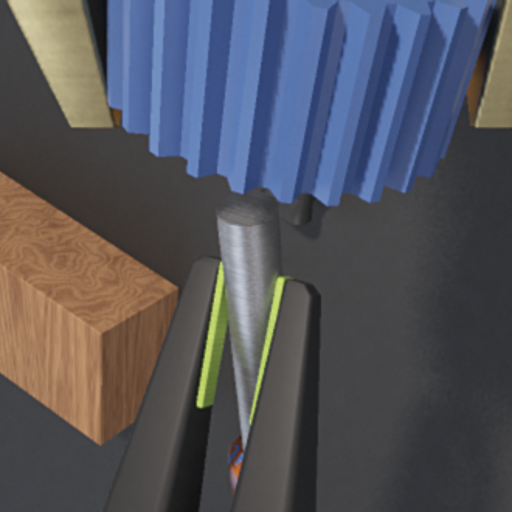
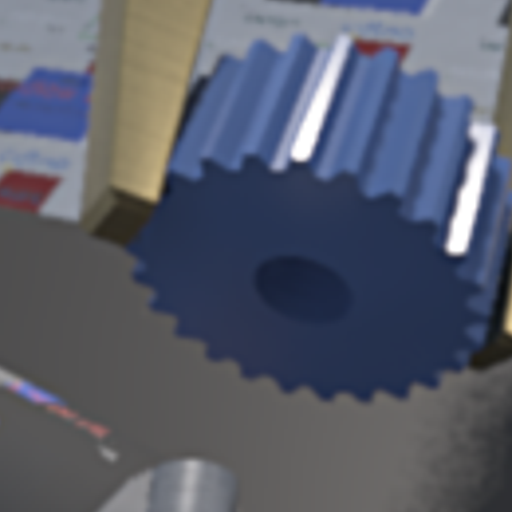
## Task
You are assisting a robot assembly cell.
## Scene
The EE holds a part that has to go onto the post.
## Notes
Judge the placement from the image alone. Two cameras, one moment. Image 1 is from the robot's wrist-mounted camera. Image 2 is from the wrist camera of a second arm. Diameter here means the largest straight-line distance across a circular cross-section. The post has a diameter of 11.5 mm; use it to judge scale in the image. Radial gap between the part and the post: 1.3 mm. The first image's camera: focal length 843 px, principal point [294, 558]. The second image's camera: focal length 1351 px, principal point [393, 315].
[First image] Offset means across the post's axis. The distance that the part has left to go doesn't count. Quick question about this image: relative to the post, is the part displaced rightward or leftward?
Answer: It's displaced rightward.
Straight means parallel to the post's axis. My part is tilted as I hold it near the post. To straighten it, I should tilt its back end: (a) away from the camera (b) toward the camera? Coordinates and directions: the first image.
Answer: a
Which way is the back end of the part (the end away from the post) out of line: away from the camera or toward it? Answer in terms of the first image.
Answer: Toward it
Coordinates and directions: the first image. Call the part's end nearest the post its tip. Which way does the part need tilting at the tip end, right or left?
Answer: Right
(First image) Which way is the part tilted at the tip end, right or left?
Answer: Left
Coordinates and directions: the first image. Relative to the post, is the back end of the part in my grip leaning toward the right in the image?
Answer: Yes
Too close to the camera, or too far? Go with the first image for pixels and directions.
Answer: Too close.
